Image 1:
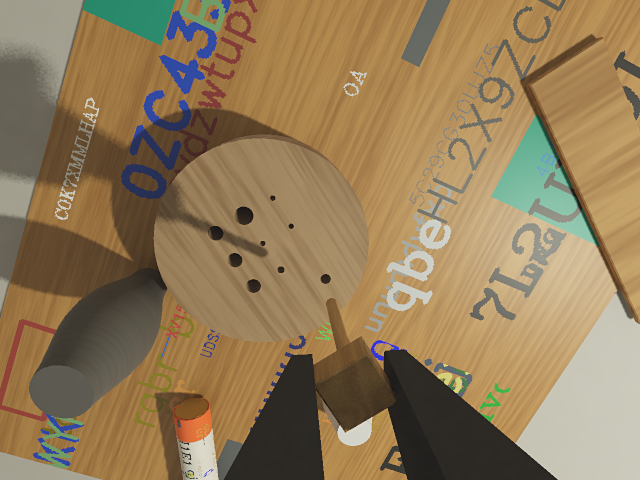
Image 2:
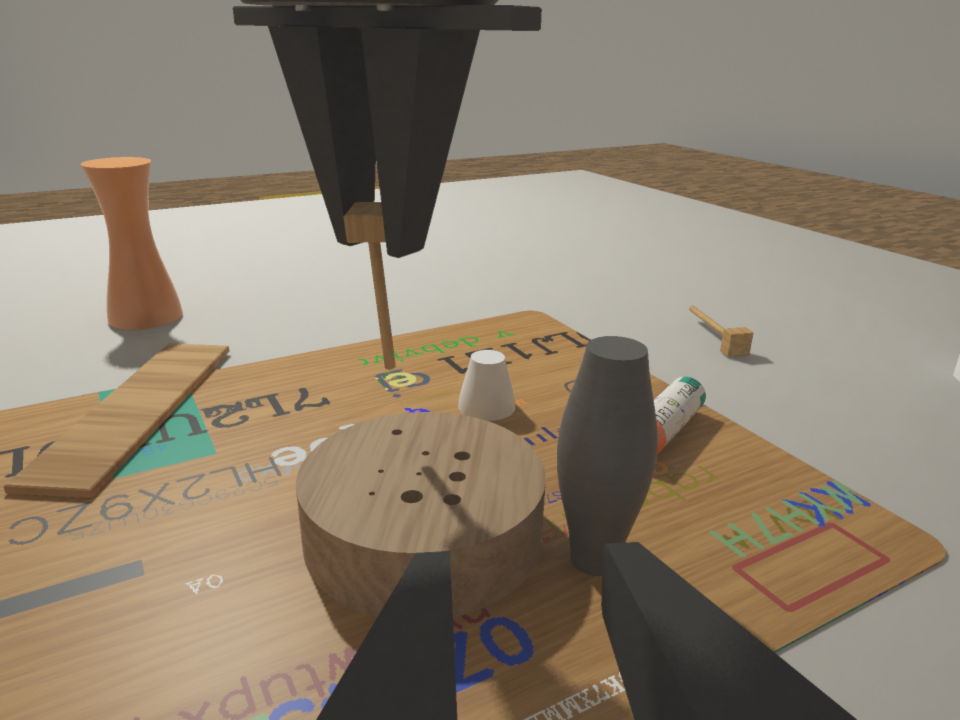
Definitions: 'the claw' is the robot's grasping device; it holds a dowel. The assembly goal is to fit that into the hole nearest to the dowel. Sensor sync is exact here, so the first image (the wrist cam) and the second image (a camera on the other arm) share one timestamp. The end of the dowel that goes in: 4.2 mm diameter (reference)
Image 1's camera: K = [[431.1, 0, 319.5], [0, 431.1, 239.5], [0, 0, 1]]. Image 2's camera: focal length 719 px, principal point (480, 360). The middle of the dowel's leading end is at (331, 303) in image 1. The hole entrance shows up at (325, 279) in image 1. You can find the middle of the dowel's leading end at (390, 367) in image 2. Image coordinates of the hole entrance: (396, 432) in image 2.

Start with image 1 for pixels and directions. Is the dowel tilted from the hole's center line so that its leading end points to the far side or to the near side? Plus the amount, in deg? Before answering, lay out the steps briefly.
If it were straight, the dowel would be seen about 26° from end-on
It's seen about 20° from end-on
Its back end leans 26 - 20 = 6° to the near side, so its leading end points to the far side
Final answer: far side, 6°
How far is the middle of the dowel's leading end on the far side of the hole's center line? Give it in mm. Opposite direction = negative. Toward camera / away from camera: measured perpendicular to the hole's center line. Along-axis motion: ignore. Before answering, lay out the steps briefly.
Image 1: leading end at (331, 303), hole at (325, 279)
Image 2: leading end at (390, 367), hole at (396, 432)
Let g be the gap along the axis, d the offset away from image 1's camera, and s the offset to the right in image 1
s ≈ 0.4 mm
In image 1 it looks 9.2 mm out along the axis: 0.38 g + 0.92 d = 9.2
In image 2 it looks 24.6 mm out along the axis: 0.86 g + 0.42 d + 0.28 s = 24.6
Solving: g = 29.6 mm, d = -2.2 mm
Final answer: -2.2
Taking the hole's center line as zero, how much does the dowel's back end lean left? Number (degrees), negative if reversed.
-1
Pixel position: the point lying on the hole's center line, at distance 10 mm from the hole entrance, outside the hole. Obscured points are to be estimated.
(327, 288)
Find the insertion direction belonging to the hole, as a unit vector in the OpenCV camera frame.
[-0.06, -0.29, 0.95]
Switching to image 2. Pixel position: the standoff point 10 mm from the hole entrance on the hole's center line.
(396, 410)
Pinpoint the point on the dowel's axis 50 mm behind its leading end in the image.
(374, 242)
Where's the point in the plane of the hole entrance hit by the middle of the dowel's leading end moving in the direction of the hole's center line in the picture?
(393, 434)
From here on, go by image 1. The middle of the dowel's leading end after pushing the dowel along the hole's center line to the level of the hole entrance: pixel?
(325, 273)
